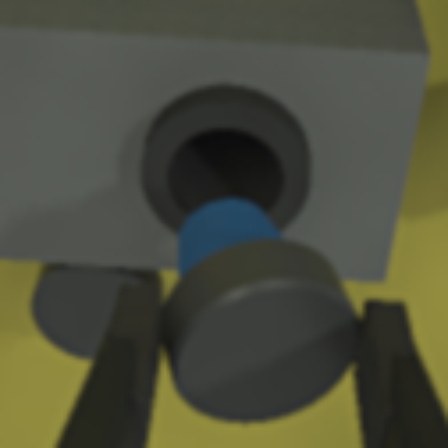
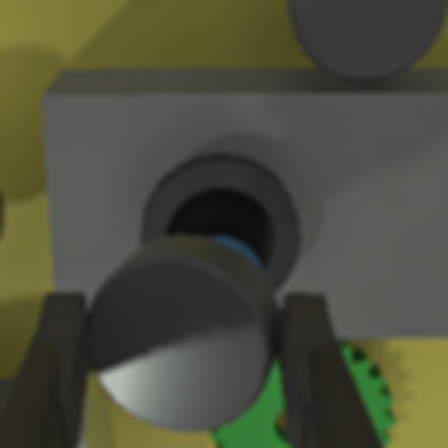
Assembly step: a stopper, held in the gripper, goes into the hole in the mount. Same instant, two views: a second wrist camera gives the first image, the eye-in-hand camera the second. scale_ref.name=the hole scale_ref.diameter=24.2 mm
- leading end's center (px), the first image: [224, 239]
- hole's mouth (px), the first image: [225, 179]
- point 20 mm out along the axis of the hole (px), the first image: [221, 237]
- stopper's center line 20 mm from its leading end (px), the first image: [249, 308]
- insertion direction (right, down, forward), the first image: [0.03, -0.67, 0.74]
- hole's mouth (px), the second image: [220, 241]
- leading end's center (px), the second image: [220, 281]
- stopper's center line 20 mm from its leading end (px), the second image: [194, 319]
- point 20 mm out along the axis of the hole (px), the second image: [223, 273]
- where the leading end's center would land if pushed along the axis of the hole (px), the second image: [217, 244]
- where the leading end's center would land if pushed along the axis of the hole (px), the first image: [228, 176]
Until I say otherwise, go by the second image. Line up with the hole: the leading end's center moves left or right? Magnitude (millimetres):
1 mm right
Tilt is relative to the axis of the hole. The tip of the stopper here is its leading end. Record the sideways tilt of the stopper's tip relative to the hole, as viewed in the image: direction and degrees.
Right, 15°
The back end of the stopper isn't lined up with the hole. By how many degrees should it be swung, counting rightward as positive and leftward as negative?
+15°
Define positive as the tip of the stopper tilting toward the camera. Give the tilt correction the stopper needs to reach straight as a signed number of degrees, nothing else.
2
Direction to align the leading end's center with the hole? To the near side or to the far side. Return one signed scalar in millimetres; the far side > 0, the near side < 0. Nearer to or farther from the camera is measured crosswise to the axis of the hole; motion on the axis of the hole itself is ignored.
-1
